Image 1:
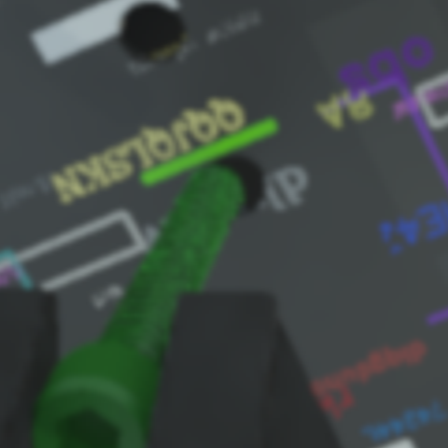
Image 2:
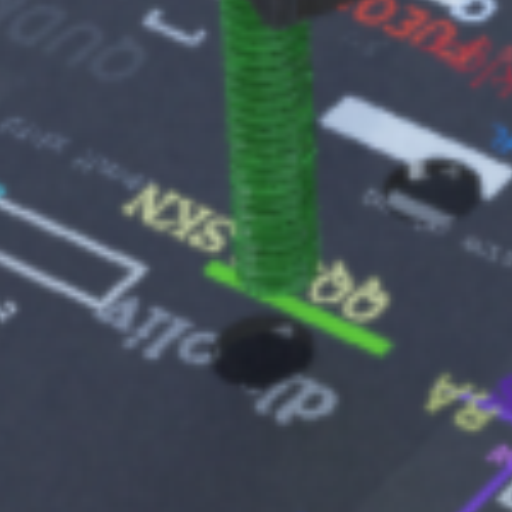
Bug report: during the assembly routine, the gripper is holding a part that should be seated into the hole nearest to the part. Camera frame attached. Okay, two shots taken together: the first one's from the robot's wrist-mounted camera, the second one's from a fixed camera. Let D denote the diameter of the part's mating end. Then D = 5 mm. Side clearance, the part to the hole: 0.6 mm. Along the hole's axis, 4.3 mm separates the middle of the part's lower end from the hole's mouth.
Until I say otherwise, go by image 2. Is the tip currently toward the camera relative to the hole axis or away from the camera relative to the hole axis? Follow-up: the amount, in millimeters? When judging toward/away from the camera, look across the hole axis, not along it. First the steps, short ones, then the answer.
Image 2: tip at (278, 274), hole at (262, 351)
Image 1: tip at (214, 190), hole at (234, 185)
Let g be the gap along the axis, d the offset away from image 2's camera, and s the offset to the right in image 2
s ≈ 1.4 mm
In image 2 it looks 4.3 mm out along the axis: 0.72 g + 0.7 d = 4.3
In image 1 it looks -1.6 mm across the axis (right is positive): -0.99 d + 0.13 s = -1.6
Solving: g = 4.2 mm, d = 1.8 mm
Final answer: away, 1.8 mm
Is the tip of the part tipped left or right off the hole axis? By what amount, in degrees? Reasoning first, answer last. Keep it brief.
Tip at (278, 274)
10 mm back along its center line: (271, 134)
If it were straight, that would be at (262, 146)
The difference has a component of 9.8 px right
At about 18.0 px/mm, that's 9.8 / 18.0 = 0.5 mm
Its back end leans asin(0.5 / 10) = 3° that way, so its tip points left
Final answer: left, 3°
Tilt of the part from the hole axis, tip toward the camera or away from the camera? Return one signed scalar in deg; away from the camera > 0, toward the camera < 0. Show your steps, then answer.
If it were straight, the part would be seen about 47° from end-on
It's seen about 53° from end-on
Its back end leans 53 - 47 = 6° away from the camera, so its tip points toward the camera
Final answer: -6
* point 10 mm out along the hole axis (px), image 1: (218, 248)
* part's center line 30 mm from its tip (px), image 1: (108, 400)
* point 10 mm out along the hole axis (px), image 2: (246, 226)
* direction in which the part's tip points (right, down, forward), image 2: [-0.07, 0.85, 0.53]
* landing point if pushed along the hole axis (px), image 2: (284, 326)
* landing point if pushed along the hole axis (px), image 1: (221, 165)
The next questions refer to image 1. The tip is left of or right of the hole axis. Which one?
left
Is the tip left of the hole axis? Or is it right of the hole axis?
left
